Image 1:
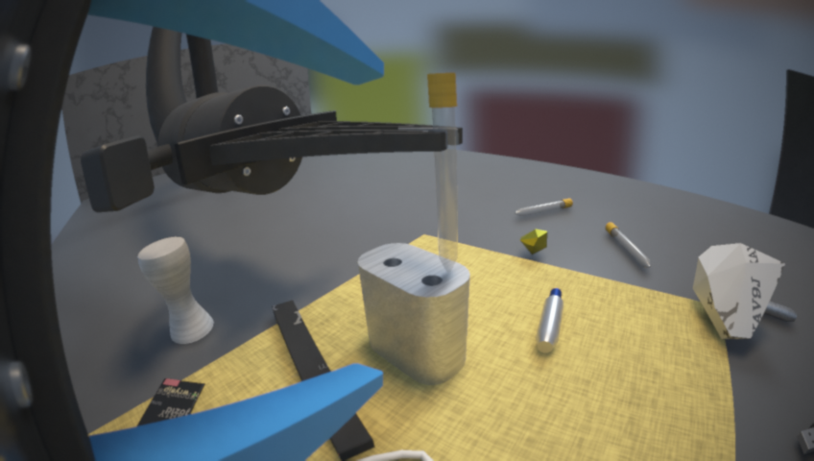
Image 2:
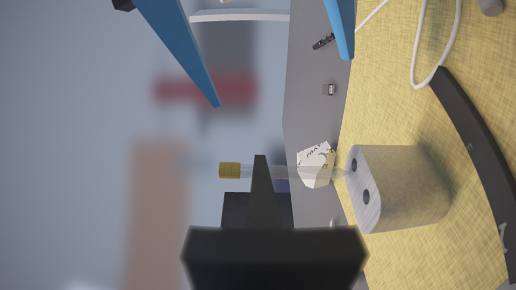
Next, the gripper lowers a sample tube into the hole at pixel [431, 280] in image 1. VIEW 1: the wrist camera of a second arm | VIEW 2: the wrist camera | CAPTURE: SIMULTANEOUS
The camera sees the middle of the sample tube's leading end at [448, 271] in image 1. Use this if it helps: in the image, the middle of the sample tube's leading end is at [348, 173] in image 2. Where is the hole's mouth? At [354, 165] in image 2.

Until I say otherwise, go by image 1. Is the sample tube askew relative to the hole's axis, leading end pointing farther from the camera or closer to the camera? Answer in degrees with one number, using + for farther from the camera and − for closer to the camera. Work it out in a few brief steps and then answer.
If it were straight, the sample tube would be seen about 60° from end-on
It's seen about 59° from end-on
Its rear end leans 60 - 59 = 1° closer to the camera, so its leading end points farther from the camera
Answer: 1

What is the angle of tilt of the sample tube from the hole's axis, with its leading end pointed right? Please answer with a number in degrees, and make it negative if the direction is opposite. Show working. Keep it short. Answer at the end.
Leading end at [448, 271]
50 mm back along its center line: [445, 157]
If it were straight, that would be at [446, 156]
The difference has a component of 1.5 px left
At about 2.62 px/mm, that's 1.5 / 2.62 = 0.6 mm
Its rear end leans asin(0.6 / 50) = 1° that way, so its leading end points right
Answer: 1

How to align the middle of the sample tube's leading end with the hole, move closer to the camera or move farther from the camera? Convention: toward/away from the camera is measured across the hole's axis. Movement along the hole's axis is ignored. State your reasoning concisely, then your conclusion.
Image 1: leading end at [448, 271], hole at [431, 280]
Image 2: leading end at [348, 173], hole at [354, 165]
Let g be the gap along the axis, d the offset away from image 1's camera, and s the offset to the right in image 1
s ≈ 7.2 mm
In image 1 it looks 3.7 mm out along the axis: 0.85 g + 0.52 d - 0.02 s = 3.7
In image 2 it looks 5.1 mm across the axis (down is positive): 1.0 d - 0.06 s = 5.1
Solving: g = 1.1 mm, d = 5.5 mm
Answer: closer
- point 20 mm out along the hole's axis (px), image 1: [430, 237]
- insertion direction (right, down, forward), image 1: [0.06, 0.92, 0.39]
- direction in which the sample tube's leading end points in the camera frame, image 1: [0.07, 0.91, 0.41]
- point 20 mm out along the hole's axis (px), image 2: [324, 165]
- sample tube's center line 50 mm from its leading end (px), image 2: [271, 171]
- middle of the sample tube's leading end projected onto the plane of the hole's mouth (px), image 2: [349, 173]
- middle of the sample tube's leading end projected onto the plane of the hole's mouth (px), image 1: [448, 273]
